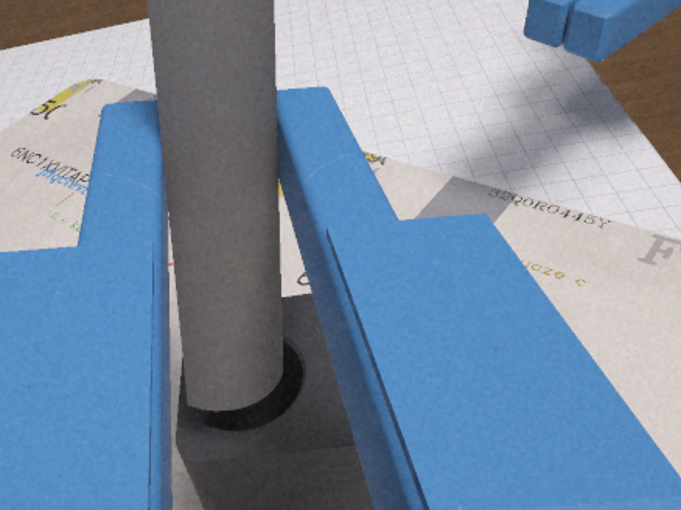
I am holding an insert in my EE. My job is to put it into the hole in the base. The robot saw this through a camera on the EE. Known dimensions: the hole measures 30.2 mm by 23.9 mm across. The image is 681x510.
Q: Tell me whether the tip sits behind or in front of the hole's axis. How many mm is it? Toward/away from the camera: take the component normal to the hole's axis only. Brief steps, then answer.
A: Tip at (221, 364), hole at (242, 376)
Gap along the axis ≈ 12.2 mm
Pushed straight in, it lands at (232, 397)
Its miss has a component of 17.2 px toward the viewer
Scale that way ≈ 3.2 px/mm
Offset = 17.2 / 3.2 = 5.4 mm
Answer: in front, 5.4 mm
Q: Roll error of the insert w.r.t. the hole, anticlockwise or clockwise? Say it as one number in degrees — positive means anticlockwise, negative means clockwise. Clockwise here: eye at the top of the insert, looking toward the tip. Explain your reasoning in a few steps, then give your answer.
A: Across its tip, its midline runs from (172, 368) to (269, 361)
Matched to the hole, that would run from (173, 364) to (269, 364)
So it's rolled about 6° anticlockwise
Answer: 6
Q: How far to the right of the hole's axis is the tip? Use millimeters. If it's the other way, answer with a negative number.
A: -4.0
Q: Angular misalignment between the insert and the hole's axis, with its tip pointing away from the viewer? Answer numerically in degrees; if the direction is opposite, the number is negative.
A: -5
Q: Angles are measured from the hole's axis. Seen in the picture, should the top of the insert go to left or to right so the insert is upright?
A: left
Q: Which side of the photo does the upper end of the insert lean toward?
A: The right.
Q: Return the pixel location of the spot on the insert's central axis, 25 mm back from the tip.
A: (214, 278)
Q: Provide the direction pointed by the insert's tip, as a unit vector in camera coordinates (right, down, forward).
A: [0.07, 0.89, 0.45]
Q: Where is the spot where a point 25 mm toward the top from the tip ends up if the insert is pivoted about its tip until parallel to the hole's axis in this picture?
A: (194, 289)
